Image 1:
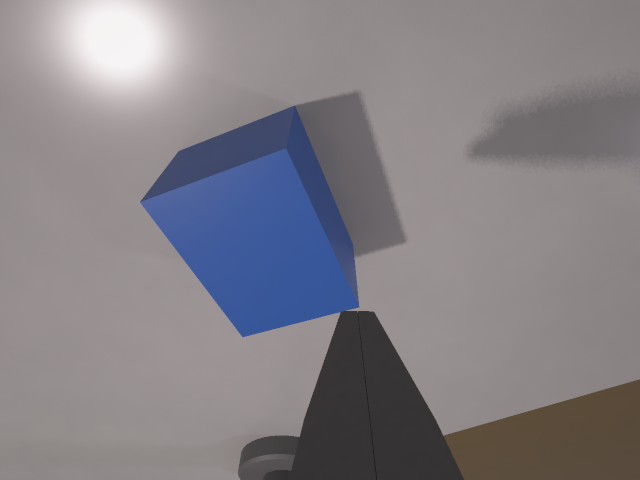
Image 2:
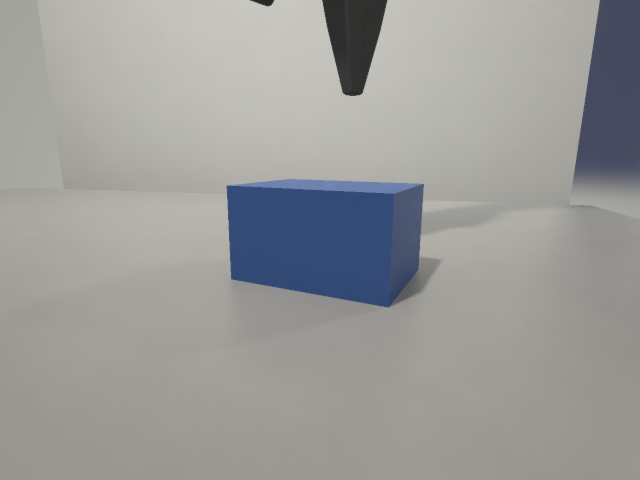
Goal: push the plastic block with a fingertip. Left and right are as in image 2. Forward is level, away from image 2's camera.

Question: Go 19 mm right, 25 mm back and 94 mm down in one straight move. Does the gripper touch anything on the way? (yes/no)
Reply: yes
